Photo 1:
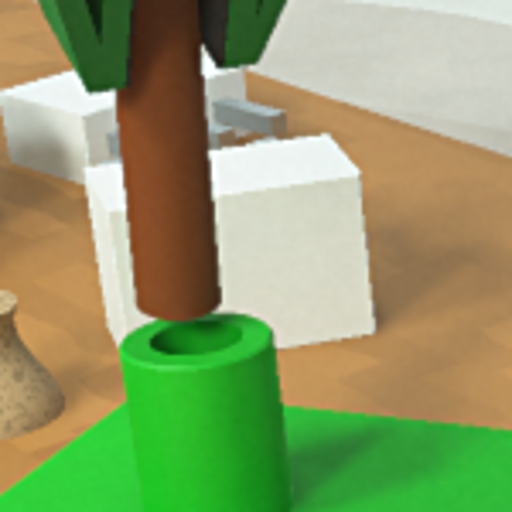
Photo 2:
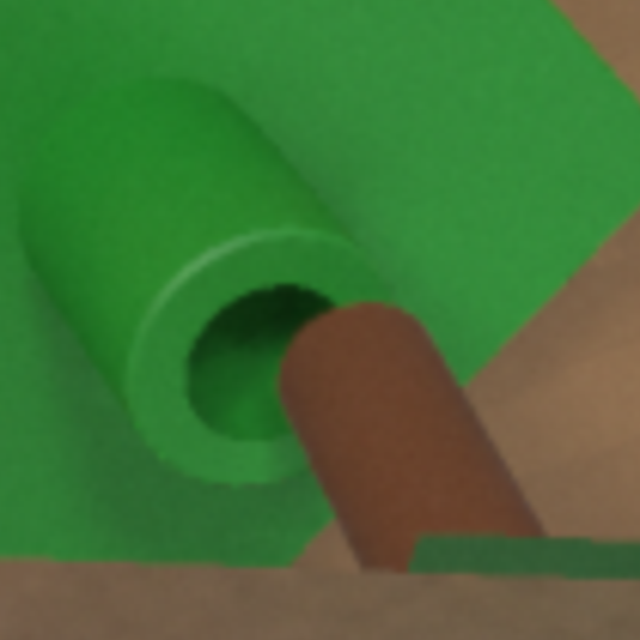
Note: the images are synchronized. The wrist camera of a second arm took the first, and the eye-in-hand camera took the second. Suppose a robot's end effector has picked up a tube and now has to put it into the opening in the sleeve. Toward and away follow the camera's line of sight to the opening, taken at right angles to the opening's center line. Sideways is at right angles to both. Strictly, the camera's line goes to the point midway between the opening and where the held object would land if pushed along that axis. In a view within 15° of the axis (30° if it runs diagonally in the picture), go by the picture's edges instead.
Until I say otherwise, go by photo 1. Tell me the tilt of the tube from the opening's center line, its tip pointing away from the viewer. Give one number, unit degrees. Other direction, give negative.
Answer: 7
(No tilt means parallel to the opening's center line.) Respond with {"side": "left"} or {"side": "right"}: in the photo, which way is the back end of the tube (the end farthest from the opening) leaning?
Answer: {"side": "right"}
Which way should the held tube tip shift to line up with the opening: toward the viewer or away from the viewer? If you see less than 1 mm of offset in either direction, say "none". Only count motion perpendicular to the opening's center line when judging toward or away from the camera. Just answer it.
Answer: Toward
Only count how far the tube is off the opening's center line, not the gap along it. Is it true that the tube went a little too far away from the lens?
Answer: Yes
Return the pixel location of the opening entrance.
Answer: (196, 338)
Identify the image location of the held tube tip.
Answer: (178, 301)
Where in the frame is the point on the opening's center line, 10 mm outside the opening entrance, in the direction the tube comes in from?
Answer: (185, 257)
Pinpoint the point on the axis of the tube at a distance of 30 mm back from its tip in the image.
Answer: (156, 61)
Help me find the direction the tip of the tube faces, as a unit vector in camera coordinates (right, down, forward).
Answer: [-0.03, 0.81, 0.58]
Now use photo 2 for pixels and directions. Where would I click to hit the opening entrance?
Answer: (269, 364)
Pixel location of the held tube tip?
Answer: (358, 374)
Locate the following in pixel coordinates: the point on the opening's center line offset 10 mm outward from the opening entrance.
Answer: (332, 447)
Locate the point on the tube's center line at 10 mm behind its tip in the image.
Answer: (405, 463)
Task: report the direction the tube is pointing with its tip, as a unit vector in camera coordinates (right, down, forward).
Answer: [-0.33, -0.64, 0.69]
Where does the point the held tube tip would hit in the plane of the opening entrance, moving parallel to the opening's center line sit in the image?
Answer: (337, 349)
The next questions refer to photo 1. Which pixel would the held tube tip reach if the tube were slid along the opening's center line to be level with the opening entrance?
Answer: (182, 326)
